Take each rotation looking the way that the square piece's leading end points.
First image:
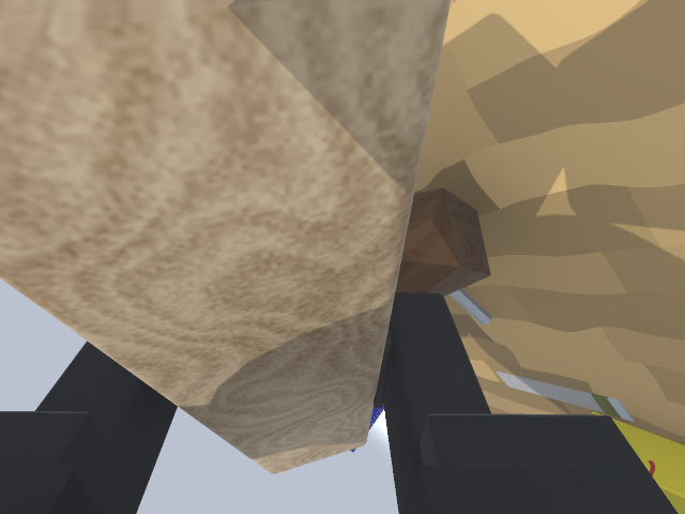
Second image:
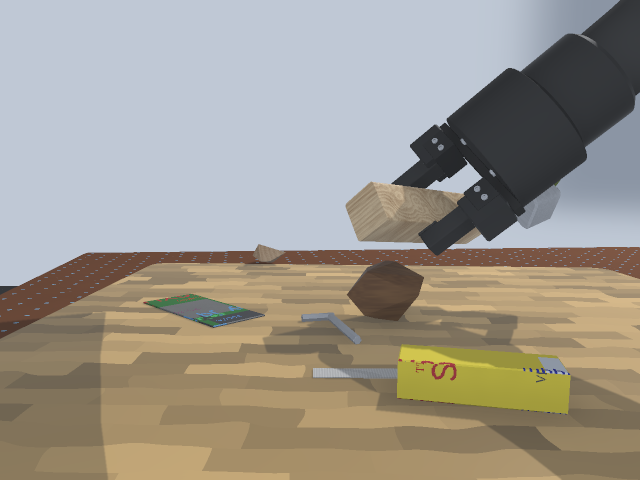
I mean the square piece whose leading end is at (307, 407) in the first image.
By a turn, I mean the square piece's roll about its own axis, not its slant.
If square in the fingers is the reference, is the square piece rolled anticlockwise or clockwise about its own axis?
Anticlockwise
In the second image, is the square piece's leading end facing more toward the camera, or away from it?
Toward
